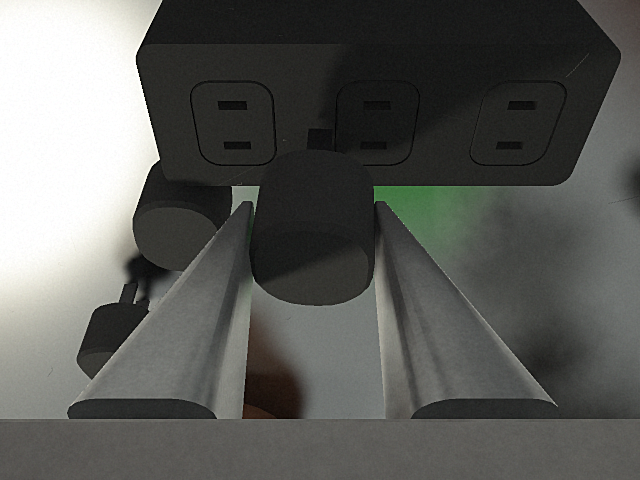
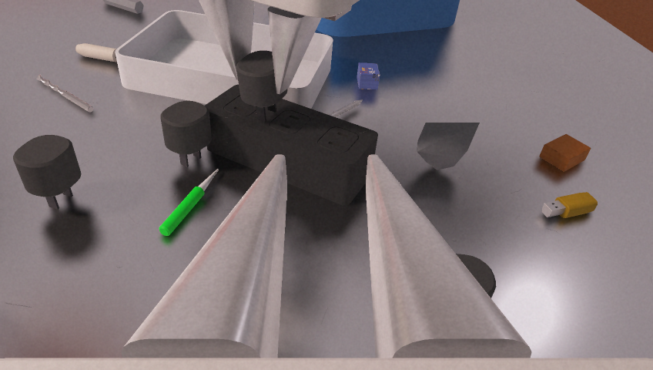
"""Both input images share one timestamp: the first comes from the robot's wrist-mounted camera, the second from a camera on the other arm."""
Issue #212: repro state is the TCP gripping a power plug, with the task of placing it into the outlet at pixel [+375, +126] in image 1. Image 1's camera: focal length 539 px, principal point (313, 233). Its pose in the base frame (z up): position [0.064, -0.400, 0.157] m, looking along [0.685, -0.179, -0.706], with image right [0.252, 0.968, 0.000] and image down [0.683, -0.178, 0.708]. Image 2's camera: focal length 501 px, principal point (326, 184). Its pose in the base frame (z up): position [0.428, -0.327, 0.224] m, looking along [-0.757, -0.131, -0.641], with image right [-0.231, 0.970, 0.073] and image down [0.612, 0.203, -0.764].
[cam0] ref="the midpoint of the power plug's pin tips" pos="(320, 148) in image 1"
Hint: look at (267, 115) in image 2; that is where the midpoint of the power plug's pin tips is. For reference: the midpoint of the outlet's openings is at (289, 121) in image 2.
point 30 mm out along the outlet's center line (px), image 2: (291, 82)
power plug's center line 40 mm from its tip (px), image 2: (260, 63)
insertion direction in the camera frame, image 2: [-0.07, 0.76, 0.64]
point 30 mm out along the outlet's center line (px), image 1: (386, 200)
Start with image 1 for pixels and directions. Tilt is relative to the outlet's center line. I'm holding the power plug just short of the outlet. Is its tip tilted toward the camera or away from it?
Toward the camera.
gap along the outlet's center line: 2.3 mm
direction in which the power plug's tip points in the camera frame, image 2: [0.02, 0.73, 0.68]
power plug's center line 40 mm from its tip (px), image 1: (311, 267)
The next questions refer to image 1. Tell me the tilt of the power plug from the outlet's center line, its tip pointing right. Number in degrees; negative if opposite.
+4
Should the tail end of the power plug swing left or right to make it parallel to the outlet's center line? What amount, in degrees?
right, 4 degrees
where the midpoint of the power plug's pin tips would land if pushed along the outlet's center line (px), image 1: (320, 143)
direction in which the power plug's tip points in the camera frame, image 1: [0.06, -0.77, 0.64]
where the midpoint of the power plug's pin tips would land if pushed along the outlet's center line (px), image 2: (267, 118)
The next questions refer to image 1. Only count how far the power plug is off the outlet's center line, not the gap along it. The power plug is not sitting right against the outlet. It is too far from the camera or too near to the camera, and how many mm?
Too far from the camera, by 4.0 mm.
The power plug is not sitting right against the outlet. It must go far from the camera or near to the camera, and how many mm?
Near to the camera, by 4.0 mm.
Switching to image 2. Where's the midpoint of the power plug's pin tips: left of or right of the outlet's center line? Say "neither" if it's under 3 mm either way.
left
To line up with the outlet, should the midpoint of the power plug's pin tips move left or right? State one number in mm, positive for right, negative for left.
+15.5
